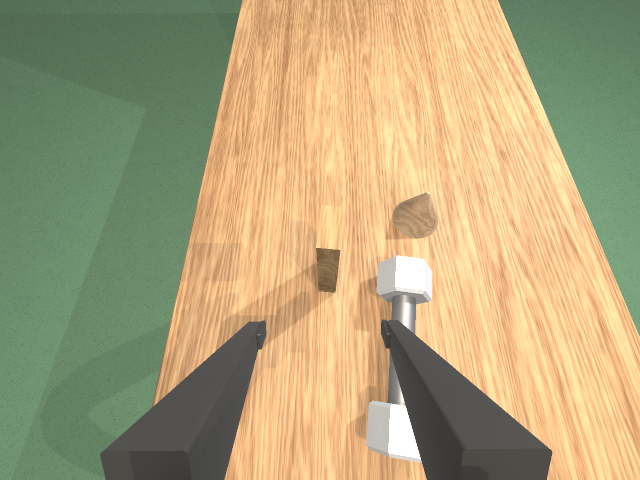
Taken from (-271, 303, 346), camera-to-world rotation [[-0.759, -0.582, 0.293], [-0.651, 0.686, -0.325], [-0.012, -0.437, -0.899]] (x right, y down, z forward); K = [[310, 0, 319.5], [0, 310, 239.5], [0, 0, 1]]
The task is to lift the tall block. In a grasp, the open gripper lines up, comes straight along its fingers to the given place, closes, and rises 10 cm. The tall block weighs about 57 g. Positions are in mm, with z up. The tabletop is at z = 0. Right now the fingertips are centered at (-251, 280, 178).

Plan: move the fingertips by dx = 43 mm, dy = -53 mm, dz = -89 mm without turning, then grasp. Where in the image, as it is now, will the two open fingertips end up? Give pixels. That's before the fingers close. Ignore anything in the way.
(291, 267) and (360, 266)

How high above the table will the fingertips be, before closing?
88 mm

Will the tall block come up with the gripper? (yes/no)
no

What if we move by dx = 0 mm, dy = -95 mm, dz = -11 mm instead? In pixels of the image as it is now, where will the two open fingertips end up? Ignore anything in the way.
(370, 219) and (462, 218)

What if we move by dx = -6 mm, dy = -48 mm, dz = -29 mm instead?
(331, 285) and (423, 284)
